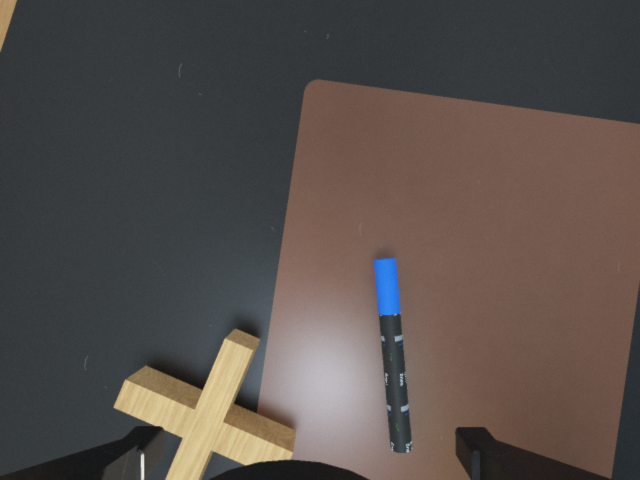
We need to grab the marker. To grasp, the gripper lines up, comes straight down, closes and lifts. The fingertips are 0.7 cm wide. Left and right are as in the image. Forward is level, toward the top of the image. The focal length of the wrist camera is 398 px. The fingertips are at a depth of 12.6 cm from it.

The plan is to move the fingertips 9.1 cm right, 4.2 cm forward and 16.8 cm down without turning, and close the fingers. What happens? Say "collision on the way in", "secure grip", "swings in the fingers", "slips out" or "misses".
collision on the way in

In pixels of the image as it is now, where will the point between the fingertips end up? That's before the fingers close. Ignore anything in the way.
(443, 270)

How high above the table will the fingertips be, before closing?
1.0 cm
